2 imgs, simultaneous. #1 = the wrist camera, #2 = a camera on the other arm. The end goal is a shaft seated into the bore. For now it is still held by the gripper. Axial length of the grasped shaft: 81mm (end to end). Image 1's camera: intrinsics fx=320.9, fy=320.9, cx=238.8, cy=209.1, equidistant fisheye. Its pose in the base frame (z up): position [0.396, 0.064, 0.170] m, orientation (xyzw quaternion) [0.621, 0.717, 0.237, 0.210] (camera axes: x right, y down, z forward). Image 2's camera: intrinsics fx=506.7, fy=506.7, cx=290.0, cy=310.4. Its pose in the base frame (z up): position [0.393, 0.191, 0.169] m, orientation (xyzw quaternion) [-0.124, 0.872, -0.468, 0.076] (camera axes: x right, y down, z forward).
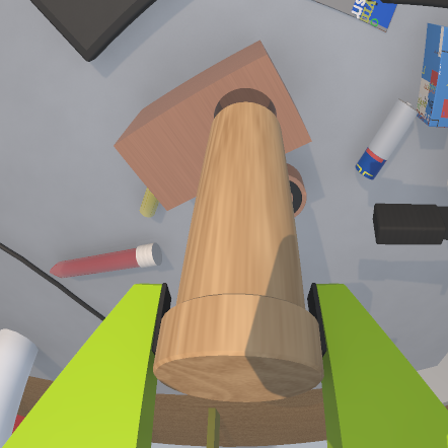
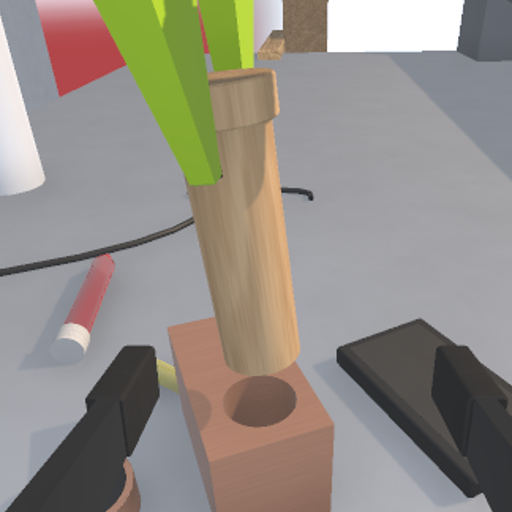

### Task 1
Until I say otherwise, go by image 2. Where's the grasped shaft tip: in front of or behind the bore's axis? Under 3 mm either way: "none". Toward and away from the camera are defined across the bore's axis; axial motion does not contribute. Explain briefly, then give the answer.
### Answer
Image 2: tip at [262, 351], bore at [259, 399]
Image 1: tip at [245, 134], bore at [245, 118]
Let g be the gap along the axis, d the offset away from image 2's camera, and s the offset to the right in image 2
s ≈ 1.8 mm
In image 2 it looks 15.0 mm out along the axis: 0.73 g + 0.68 d = 15.0
In image 1 it looks 0.0 mm across the axis (right is positive): -0.98 d - 0.2 s = 0.0
Solving: g = 20.9 mm, d = -0.4 mm
Final answer: none

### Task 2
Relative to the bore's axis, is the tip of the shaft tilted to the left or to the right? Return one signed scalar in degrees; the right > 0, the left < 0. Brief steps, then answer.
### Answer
Tip at [262, 351]
50 mm back along its center line: [236, 201]
If it were straight, that would be at [253, 203]
The difference has a component of 16.8 px to the left
At about 3.75 px/mm, that's 16.8 / 3.75 = 4.5 mm
Its rear end leans asin(4.5 / 50) = 5° that way, so its tip points to the right
Final answer: 5

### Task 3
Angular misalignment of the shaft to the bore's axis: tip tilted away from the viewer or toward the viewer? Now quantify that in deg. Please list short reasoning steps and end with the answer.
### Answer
Tip at [262, 351]
50 mm back along its center line: [236, 201]
If it were straight, that would be at [253, 203]
The difference has a component of 3.1 px away from the viewer
At about 1.38 px/mm, that's 3.1 / 1.38 = 2.2 mm
Its rear end leans asin(2.2 / 50) = 3° that way, so its tip points toward the viewer
Final answer: Toward, 3°
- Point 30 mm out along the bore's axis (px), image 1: [246, 151]
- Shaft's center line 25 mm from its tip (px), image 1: [244, 178]
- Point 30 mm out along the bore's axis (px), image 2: [254, 328]
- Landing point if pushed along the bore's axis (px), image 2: [265, 400]
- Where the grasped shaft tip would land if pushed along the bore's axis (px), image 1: [245, 113]

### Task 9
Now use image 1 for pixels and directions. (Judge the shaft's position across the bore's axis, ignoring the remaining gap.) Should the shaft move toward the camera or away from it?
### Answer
away

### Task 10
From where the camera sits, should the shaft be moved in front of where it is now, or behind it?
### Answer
behind
